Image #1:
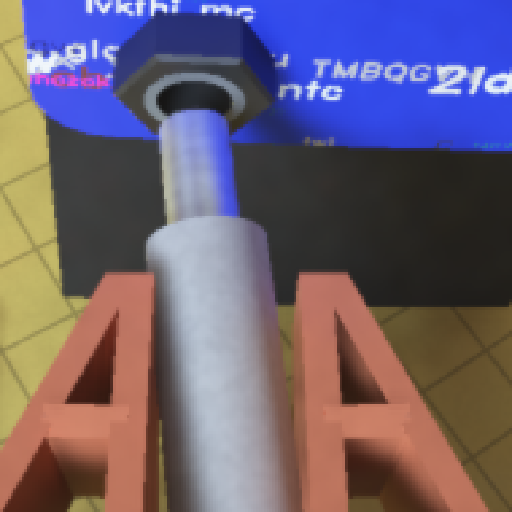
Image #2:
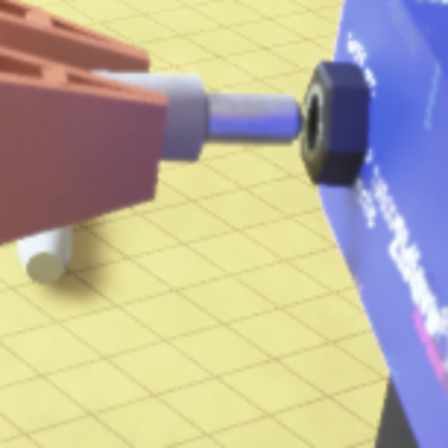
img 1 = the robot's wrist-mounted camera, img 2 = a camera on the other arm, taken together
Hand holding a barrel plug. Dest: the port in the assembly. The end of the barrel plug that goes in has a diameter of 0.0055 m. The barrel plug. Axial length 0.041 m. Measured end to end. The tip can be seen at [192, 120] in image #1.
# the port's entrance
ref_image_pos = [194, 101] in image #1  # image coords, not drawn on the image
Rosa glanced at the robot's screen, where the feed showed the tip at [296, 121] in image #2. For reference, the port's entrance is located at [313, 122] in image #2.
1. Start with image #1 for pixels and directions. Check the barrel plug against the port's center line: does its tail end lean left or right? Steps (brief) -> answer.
Tip at [192, 120]
30 mm back along its center line: [233, 490]
If it were straight, that would be at [186, 491]
The difference has a component of 46.9 px right
At about 14.84 px/mm, that's 46.9 / 14.84 = 3.2 mm
Its tail end leans asin(3.2 / 30) = 6° that way, so its tip points left
=> Right
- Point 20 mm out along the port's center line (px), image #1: [190, 333]
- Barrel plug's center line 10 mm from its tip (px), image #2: [204, 118]
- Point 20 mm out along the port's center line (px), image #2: [124, 109]
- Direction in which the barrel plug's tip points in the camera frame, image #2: [0.99, 0.02, 0.16]
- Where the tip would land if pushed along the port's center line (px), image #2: [313, 122]
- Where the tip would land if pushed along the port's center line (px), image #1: [193, 101]
